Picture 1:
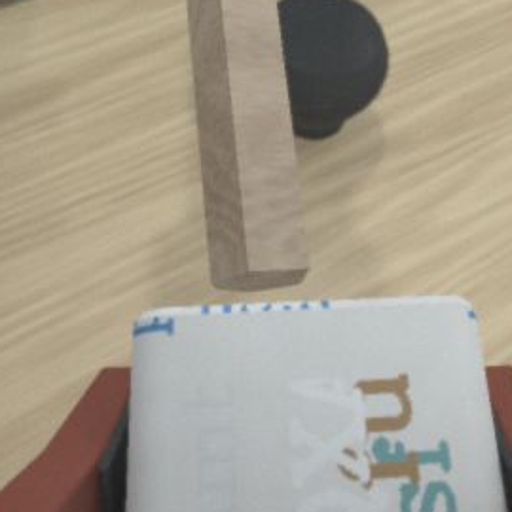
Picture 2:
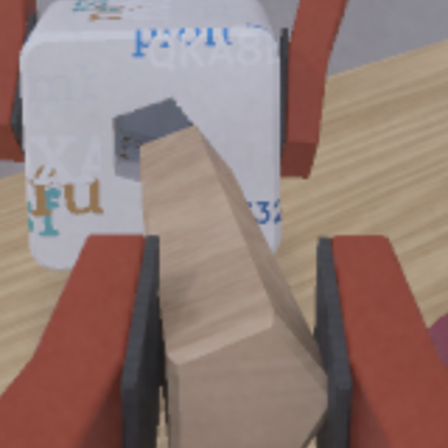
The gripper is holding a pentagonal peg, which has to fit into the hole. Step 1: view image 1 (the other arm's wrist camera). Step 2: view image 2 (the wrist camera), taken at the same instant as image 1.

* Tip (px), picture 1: (265, 284)
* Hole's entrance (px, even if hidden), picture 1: (294, 334)
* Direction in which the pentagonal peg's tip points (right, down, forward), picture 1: [0.13, 0.95, -0.27]
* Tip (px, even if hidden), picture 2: (181, 171)
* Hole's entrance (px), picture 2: (157, 146)
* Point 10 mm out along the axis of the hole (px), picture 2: (155, 165)
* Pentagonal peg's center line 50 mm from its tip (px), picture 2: (206, 259)
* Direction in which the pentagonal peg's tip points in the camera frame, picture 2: [-0.14, -0.05, 0.99]
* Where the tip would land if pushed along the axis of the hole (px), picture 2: (181, 154)
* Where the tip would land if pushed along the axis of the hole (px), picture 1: (267, 337)
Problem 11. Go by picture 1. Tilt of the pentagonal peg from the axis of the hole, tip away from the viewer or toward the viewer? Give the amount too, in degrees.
Away, 7.3 deg
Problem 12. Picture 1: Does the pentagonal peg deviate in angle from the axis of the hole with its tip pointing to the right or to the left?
Right
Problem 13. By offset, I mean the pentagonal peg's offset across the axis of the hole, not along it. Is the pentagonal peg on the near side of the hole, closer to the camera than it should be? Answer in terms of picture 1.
No
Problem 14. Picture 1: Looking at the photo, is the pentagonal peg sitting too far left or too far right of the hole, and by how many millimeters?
Too far left, 4.6 mm
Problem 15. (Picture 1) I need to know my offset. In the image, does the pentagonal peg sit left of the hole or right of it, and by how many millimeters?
Left of it, 4.6 mm
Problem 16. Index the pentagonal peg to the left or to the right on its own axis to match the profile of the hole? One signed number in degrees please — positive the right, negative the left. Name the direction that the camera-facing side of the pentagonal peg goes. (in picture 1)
-0.4
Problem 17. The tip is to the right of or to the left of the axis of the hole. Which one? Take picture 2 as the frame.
Right
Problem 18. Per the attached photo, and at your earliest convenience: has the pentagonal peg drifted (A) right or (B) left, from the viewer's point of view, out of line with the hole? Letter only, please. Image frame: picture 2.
A
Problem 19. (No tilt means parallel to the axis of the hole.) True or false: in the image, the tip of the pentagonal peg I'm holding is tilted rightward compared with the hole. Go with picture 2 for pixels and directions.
False
